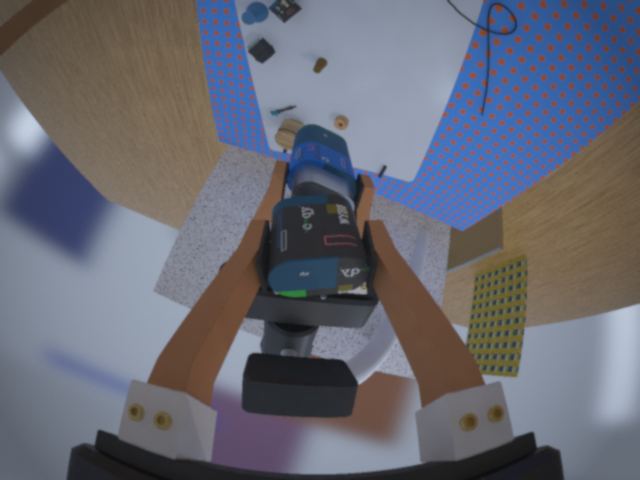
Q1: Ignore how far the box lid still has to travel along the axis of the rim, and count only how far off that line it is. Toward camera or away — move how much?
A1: 3 mm away from the camera.
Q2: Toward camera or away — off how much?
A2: 3 mm toward the camera.
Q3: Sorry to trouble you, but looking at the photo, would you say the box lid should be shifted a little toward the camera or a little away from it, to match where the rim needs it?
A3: away
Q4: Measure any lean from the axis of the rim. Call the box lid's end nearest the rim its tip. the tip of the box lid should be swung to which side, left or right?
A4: right
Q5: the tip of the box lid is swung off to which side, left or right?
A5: left
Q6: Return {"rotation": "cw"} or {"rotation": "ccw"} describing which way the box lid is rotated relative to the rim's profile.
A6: {"rotation": "ccw"}
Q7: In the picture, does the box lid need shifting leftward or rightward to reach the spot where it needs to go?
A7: It needs shifting rightward.
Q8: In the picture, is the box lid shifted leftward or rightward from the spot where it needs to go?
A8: It's shifted leftward.
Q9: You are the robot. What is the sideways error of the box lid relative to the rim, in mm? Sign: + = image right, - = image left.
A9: -5 mm
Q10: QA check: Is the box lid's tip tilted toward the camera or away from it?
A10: The tip is tilted 3° toward the camera.
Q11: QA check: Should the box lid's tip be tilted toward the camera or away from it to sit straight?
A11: The tip should be tilted 3° away from the camera.
